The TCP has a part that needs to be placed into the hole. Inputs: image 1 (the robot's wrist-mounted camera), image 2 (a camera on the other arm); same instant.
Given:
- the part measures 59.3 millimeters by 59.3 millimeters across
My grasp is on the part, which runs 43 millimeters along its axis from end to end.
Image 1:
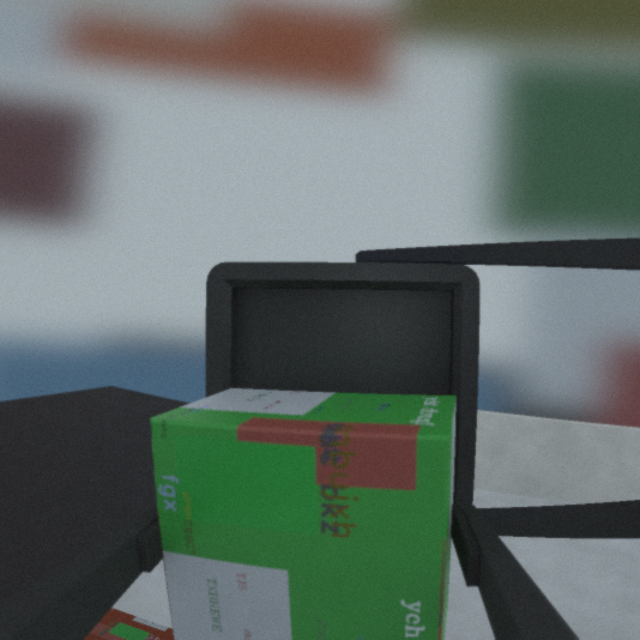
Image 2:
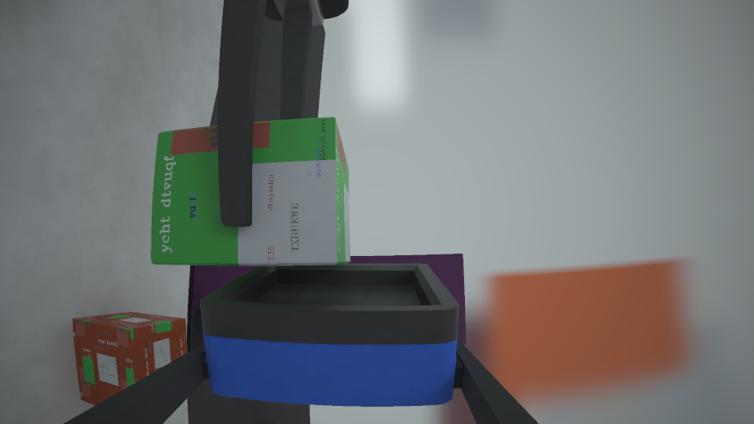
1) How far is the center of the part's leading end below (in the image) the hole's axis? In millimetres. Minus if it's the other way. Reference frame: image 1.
26.3
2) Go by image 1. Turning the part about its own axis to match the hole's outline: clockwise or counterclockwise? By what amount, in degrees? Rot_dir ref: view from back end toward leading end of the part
1 deg clockwise
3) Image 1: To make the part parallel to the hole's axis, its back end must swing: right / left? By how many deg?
9 deg right
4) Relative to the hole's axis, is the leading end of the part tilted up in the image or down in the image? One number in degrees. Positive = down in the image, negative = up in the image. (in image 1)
-2
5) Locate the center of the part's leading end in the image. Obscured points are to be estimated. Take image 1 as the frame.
(340, 501)
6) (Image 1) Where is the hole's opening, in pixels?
(339, 401)
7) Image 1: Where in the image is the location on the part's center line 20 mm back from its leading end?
(321, 530)
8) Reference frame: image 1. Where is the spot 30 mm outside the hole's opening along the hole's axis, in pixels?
(329, 422)
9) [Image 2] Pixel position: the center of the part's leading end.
(264, 264)
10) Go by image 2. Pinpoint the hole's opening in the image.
(336, 280)
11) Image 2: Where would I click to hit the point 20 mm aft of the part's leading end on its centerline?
(264, 209)
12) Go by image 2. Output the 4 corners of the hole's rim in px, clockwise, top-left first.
(223, 298), (276, 264), (413, 265), (433, 303)
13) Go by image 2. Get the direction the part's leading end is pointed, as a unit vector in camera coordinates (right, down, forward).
[0.03, 0.99, -0.12]
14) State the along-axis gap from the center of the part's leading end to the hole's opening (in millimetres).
5.4
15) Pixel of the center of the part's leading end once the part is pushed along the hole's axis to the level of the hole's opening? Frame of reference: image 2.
(265, 279)
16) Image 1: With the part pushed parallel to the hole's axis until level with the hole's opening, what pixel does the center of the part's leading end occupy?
(341, 495)
